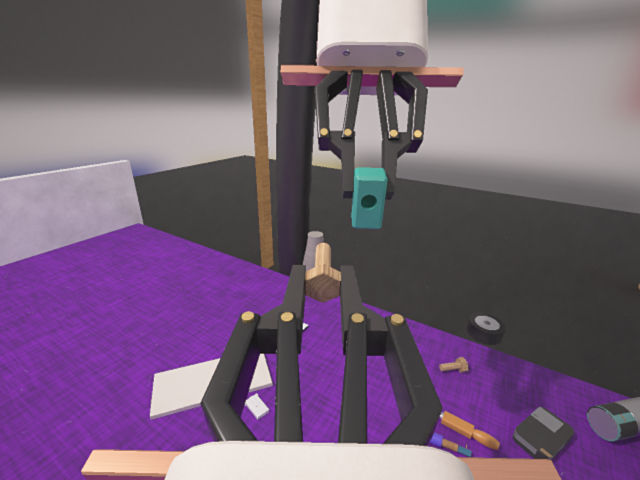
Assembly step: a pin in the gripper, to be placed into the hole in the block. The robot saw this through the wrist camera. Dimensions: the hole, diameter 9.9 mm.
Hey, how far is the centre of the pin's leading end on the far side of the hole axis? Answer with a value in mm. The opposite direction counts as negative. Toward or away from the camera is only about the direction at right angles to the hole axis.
13.9
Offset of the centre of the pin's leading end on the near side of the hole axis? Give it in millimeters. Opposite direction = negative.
-13.9
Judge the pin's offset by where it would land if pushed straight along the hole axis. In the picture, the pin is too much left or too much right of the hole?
Too much left
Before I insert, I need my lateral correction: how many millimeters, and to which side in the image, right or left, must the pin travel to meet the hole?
26.9 mm, right
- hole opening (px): x=368, y=202
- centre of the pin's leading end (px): x=323, y=249
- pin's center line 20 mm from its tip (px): x=323, y=271
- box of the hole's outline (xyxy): [360, 194, 377, 209]
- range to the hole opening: 19.9 cm
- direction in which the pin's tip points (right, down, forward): [0.02, -0.53, 0.85]
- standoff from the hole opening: 29.1 mm
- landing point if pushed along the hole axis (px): x=325, y=223
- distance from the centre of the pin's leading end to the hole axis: 30.3 mm
